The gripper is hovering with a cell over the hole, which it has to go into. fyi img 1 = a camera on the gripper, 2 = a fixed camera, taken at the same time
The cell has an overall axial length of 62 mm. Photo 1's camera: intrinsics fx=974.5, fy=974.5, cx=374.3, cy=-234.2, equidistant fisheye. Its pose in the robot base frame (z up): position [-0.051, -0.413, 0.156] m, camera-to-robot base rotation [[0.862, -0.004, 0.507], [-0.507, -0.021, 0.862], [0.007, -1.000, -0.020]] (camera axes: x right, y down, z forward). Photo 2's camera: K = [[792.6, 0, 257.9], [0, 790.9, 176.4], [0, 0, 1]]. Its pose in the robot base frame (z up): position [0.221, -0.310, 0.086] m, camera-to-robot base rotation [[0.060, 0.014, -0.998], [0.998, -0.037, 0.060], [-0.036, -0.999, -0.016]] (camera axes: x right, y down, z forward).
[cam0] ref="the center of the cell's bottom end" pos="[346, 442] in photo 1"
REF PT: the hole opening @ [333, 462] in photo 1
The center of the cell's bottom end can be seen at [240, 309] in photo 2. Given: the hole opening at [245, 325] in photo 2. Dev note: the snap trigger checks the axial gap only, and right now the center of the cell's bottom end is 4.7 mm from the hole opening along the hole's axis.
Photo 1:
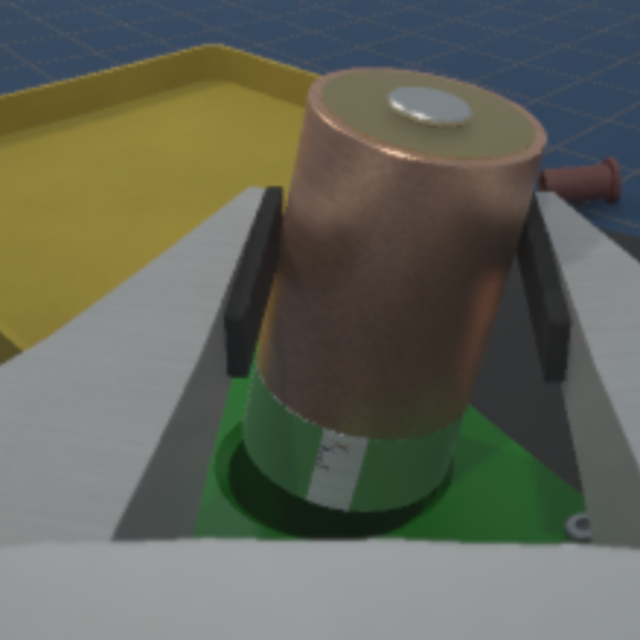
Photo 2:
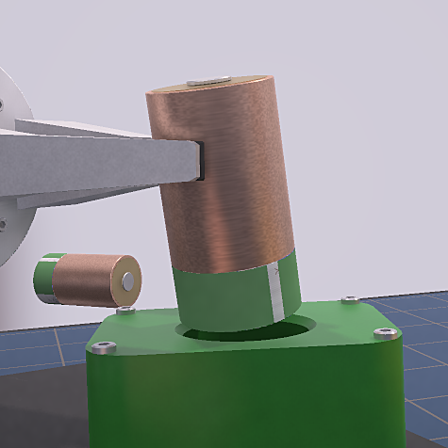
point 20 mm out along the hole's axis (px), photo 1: [332, 370]
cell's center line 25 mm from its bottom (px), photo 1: [377, 324]
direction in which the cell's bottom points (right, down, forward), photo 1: [-0.19, 0.98, 0.03]
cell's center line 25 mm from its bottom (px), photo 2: [228, 219]
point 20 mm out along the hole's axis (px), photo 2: [243, 251]
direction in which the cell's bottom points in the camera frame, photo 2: [0.13, 0.98, 0.18]
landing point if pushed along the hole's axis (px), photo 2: [241, 327]
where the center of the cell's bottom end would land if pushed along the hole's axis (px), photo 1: [346, 463]
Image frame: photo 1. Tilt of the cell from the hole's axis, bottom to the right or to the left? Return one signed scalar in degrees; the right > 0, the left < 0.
-11
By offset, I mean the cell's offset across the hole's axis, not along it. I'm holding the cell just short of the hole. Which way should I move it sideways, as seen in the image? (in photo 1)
Left.
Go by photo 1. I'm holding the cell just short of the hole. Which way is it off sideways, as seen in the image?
Right.
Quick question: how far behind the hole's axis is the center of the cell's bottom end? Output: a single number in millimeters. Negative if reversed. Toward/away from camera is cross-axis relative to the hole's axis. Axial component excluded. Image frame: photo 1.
0
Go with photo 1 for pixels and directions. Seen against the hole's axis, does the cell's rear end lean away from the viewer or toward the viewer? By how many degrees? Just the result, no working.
1° toward
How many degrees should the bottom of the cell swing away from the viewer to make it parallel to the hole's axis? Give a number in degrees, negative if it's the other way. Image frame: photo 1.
-1
